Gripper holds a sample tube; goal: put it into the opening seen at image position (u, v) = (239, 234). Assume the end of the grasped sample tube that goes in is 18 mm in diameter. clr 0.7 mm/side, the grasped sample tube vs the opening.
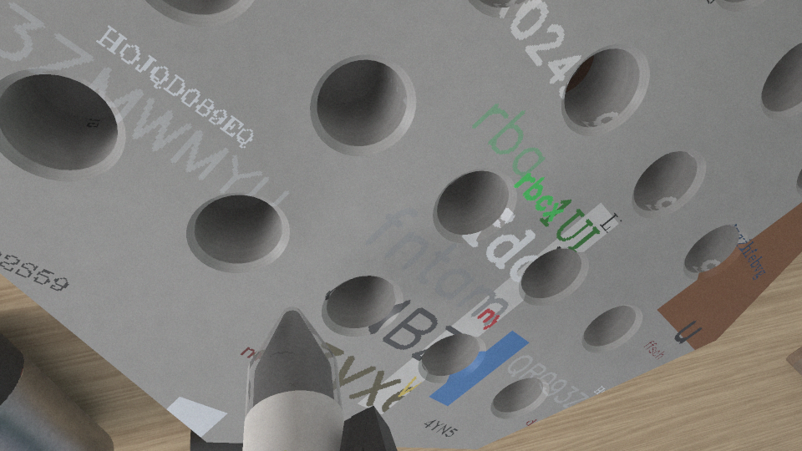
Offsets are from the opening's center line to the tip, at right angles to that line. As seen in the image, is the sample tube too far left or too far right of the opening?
Too far right

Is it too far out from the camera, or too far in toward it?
Too far out from the camera, 14.0 mm.

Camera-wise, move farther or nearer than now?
Nearer

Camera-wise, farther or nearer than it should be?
Farther

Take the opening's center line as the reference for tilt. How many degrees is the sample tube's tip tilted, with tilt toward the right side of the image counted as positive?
5°

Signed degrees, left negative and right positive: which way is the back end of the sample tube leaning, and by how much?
-5°

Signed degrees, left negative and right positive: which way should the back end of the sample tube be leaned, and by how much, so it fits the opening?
+5°
